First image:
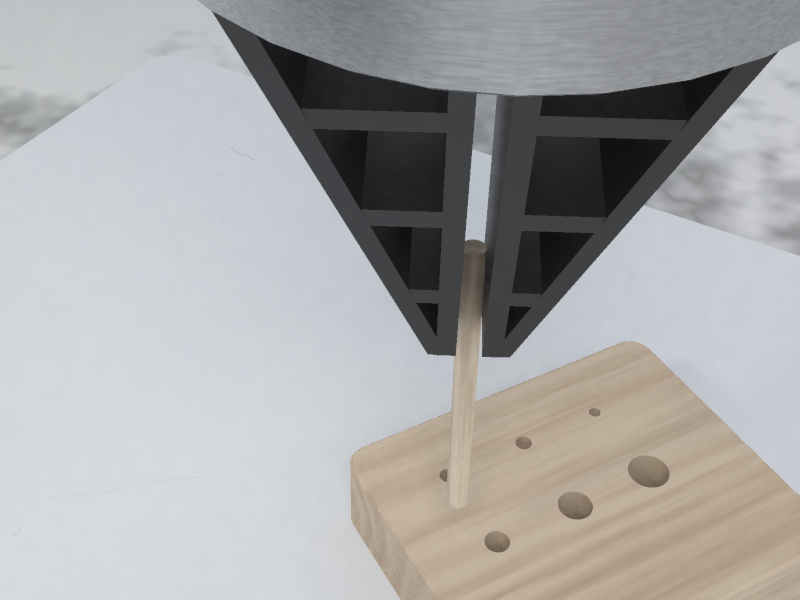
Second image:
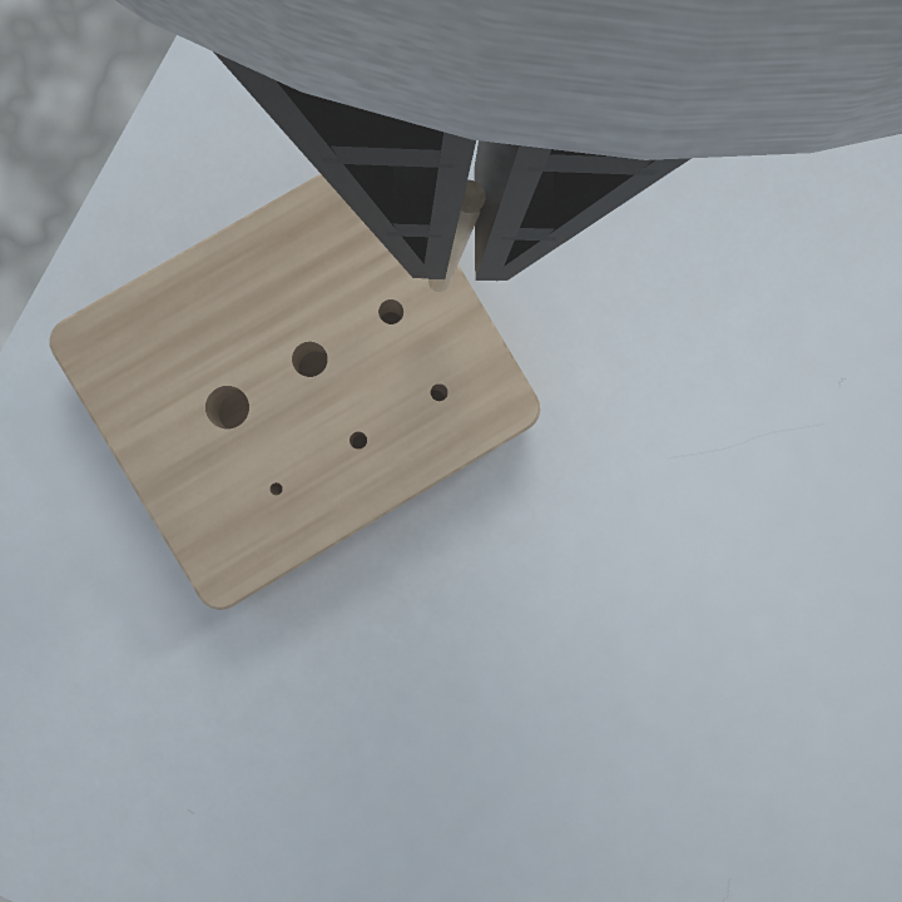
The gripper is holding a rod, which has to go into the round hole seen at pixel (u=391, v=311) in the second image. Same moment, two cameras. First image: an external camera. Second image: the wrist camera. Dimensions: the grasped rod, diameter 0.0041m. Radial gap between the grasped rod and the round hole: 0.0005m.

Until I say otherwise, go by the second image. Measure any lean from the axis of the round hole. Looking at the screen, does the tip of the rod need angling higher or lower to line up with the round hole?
Lower
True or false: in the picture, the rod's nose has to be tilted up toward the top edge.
False
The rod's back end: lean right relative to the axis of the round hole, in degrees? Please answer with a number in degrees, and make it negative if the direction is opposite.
1
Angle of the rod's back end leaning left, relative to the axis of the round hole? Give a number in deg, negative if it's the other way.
-1
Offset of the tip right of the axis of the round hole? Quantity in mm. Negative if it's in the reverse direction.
8.9
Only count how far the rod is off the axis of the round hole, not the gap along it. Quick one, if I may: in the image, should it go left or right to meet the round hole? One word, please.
left
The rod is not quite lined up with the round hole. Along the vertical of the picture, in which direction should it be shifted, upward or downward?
Downward
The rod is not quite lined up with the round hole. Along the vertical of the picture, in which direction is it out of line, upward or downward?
Upward
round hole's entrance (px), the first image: x=497, y=541
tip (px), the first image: x=457, y=499
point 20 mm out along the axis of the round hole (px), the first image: x=505, y=477
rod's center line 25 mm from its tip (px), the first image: x=463, y=404
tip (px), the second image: x=439, y=280
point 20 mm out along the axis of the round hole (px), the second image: x=391, y=292
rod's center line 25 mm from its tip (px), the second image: x=448, y=253
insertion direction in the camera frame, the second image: [-0.06, 0.03, 1.00]
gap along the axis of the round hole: 16.5 mm
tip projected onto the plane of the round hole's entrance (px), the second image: x=434, y=298
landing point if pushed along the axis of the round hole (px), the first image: x=452, y=552
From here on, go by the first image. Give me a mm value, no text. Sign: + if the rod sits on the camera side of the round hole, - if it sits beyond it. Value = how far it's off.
3.8
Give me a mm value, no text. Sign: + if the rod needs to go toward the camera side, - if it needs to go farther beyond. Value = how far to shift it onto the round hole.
-3.8
